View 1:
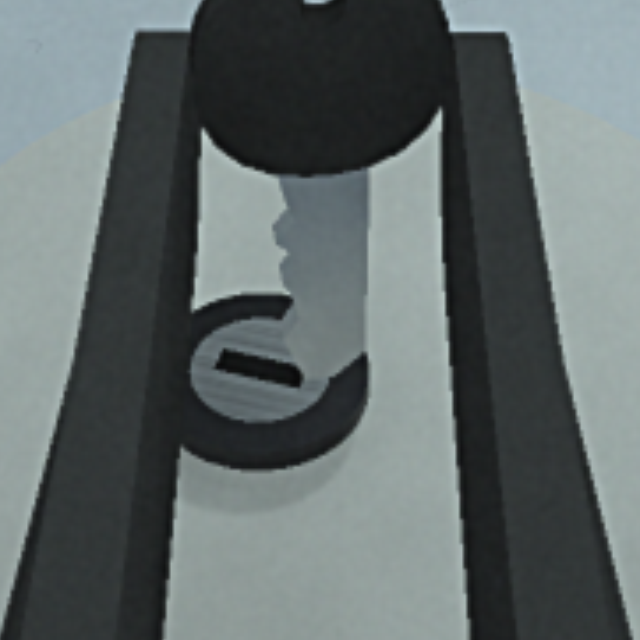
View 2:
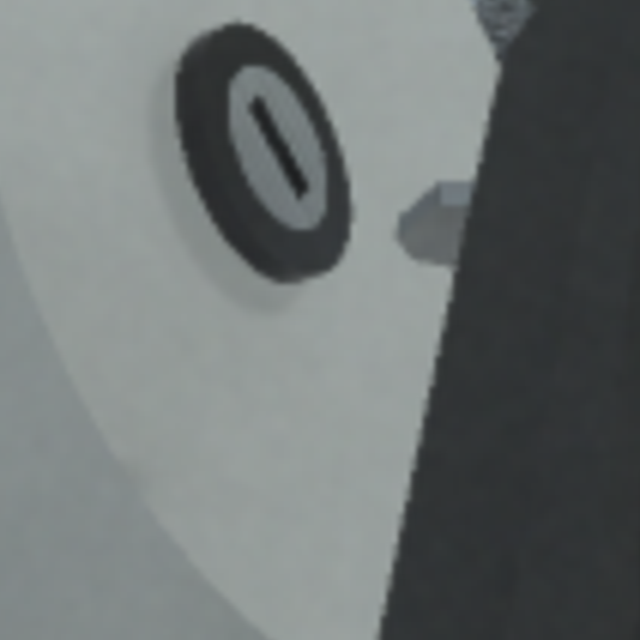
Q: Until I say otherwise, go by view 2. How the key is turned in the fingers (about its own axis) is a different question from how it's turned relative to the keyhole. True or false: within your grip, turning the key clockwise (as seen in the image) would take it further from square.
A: False
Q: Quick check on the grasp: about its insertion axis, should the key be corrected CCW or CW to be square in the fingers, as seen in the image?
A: CW
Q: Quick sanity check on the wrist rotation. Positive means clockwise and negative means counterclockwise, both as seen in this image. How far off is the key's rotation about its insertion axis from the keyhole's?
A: -24.8°
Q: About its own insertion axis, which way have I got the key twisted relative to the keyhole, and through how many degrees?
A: Counterclockwise, through 24.8 degrees.
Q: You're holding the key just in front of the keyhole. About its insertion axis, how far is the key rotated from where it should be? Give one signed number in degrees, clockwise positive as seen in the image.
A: -24.8°
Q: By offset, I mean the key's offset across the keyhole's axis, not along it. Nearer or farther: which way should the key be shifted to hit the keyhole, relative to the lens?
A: Farther
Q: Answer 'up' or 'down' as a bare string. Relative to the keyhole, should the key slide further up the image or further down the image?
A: up
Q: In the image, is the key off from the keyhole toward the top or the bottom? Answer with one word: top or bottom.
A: bottom
